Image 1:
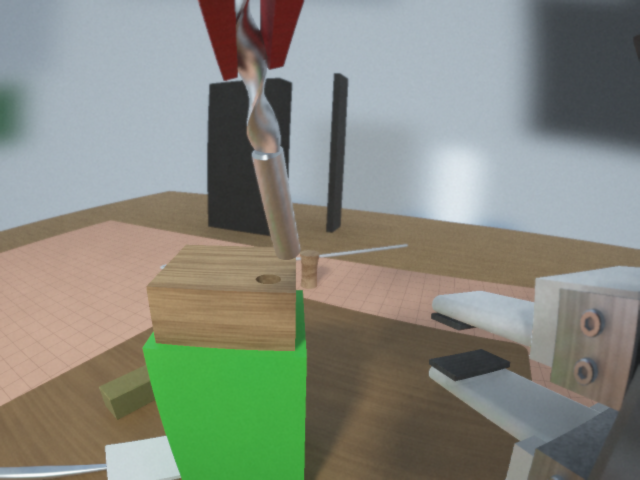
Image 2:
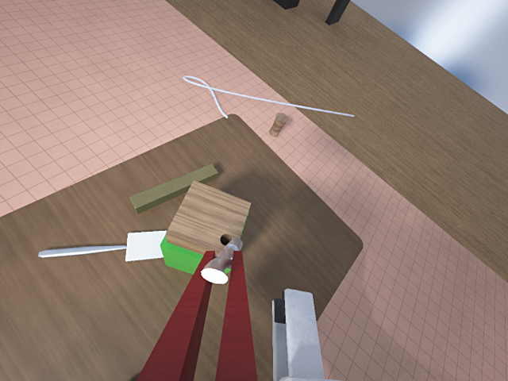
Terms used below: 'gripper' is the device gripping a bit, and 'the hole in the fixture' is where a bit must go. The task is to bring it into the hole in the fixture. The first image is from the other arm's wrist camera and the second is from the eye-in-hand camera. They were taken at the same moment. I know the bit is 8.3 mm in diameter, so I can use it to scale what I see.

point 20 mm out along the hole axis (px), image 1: [268, 222]
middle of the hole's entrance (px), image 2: [226, 239]
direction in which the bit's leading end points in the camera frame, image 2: [0.00, 0.13, 0.99]
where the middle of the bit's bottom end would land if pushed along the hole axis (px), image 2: [233, 247]
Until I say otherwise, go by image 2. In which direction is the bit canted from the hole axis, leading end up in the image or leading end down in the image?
up
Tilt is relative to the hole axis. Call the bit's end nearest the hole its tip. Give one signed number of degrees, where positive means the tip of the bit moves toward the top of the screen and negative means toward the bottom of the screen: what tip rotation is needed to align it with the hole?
-21
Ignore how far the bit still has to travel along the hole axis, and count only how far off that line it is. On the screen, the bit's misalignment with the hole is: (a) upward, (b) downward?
(b) downward
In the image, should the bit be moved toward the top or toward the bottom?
Top
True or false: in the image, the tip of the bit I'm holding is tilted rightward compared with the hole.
True
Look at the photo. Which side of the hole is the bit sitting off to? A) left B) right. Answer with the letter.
B
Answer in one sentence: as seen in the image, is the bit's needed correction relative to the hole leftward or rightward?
Its needed correction is leftward.
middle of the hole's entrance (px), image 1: [268, 279]
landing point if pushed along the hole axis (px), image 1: [287, 283]
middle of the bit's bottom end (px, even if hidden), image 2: [236, 243]
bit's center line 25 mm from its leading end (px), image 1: [274, 188]
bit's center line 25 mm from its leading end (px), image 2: [233, 248]
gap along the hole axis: 10.9 mm
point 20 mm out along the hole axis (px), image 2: [231, 231]
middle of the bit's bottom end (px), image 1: [288, 252]
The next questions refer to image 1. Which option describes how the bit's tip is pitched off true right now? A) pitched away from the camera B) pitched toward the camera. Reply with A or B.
A
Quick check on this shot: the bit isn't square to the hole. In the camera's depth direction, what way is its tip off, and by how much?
Away from the camera, 25°
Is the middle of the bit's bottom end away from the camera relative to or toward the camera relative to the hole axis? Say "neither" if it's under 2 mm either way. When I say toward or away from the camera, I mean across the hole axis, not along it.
toward
